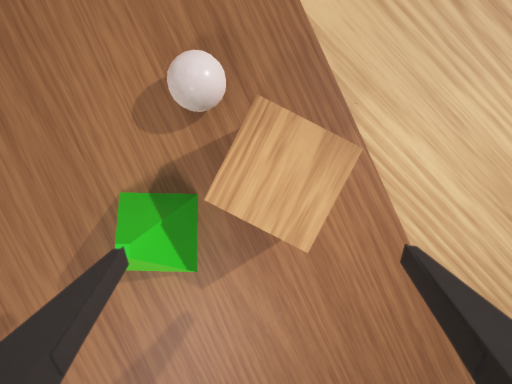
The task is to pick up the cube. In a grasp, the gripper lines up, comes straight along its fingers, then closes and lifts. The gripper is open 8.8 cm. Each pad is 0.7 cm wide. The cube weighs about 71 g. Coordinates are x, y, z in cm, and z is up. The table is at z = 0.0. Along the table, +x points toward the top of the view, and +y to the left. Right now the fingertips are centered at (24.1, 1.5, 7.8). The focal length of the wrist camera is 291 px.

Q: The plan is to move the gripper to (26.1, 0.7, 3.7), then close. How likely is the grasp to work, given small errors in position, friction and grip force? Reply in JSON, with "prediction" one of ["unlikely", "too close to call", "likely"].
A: {"prediction": "likely"}

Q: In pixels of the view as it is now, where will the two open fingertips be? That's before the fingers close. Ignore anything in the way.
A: (184, 189) and (376, 186)

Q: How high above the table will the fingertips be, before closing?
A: 3.7 cm

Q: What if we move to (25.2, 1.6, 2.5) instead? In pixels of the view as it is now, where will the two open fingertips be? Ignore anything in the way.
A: (173, 207) and (348, 204)

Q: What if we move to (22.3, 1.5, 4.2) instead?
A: (164, 275) and (362, 274)

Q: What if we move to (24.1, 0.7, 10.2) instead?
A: (114, 281) and (485, 278)

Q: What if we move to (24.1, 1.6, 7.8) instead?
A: (124, 255) and (399, 253)

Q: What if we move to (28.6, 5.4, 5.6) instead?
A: (54, 130) and (277, 125)

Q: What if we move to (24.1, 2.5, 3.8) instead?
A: (144, 232) and (336, 230)

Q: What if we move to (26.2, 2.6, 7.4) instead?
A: (100, 190) and (364, 187)

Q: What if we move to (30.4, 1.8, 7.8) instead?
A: (112, 56) and (395, 50)
